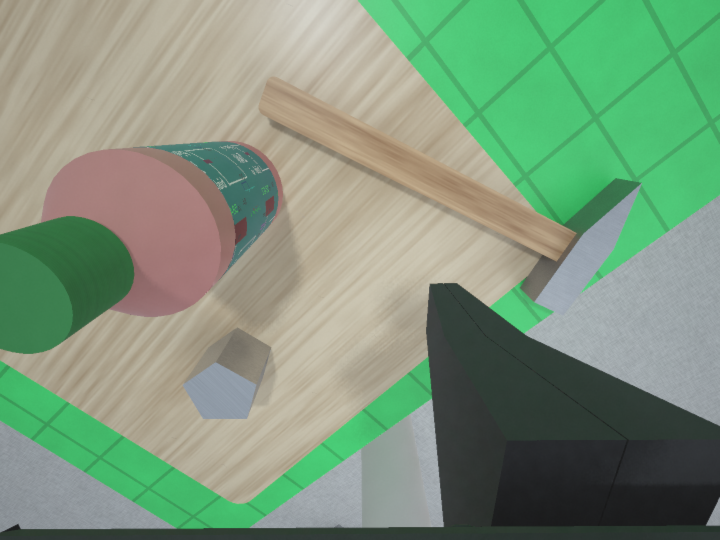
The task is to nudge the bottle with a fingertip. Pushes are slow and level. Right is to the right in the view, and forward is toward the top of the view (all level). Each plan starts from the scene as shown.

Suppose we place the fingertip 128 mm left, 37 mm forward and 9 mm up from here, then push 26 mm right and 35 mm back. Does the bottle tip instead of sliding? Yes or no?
Yes

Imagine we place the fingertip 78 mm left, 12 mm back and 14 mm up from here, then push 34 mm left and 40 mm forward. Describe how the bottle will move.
It starts to tip over.
